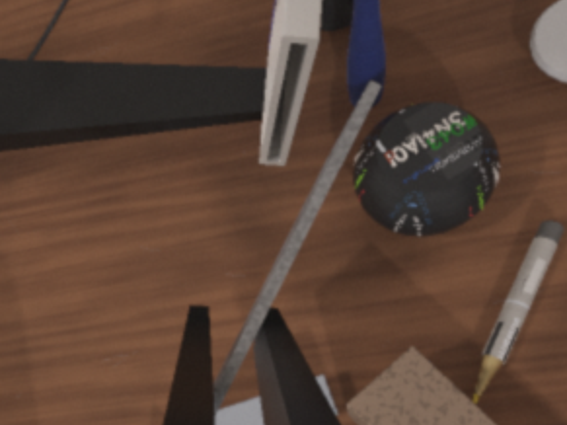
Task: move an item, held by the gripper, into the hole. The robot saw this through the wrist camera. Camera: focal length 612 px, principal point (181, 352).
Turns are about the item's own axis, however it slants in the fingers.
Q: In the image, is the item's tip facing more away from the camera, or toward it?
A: Away
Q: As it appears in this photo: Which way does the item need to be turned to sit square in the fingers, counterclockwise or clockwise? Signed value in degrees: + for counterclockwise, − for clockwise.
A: -2
